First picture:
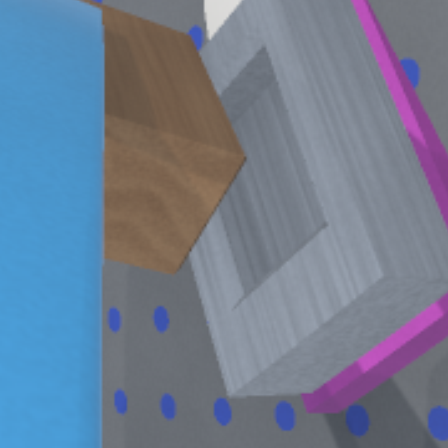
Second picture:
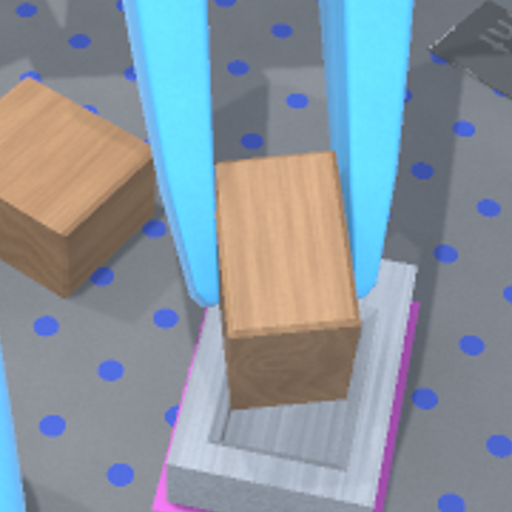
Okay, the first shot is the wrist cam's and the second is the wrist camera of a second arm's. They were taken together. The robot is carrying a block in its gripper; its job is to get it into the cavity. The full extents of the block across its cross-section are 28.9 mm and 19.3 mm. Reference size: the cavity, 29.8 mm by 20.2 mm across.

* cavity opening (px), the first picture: (242, 167)
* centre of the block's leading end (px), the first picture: (188, 150)
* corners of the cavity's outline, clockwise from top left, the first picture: (253, 41), (314, 219), (232, 293), (183, 122)
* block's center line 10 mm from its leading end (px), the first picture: (120, 130)
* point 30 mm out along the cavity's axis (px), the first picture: (49, 142)
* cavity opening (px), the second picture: (295, 373)
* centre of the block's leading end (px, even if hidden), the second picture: (278, 326)
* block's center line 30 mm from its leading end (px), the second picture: (282, 251)
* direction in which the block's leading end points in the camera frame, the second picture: [0.05, 0.36, 0.93]
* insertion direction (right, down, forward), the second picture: [0.00, 0.52, 0.85]
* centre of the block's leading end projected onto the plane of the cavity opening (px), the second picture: (274, 362)
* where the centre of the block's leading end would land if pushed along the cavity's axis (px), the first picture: (260, 159)
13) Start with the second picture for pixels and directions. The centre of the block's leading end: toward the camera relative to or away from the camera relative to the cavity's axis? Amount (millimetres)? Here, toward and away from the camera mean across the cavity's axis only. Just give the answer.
away, 2 mm
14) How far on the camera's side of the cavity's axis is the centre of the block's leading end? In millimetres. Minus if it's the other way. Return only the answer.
-2
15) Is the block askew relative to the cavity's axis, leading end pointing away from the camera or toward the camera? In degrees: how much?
away, 10 degrees
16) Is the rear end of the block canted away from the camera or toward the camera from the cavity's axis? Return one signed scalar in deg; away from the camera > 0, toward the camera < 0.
-10
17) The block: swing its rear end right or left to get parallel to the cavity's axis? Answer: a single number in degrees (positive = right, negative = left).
1
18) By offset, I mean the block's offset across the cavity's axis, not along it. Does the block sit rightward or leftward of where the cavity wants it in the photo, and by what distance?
Leftward, 4 mm
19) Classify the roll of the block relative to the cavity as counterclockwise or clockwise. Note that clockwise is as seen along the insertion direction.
counterclockwise
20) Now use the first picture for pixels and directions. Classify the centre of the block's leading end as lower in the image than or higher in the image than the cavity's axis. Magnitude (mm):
higher, 1 mm
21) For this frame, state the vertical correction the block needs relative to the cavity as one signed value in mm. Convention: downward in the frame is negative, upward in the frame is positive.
-1 mm
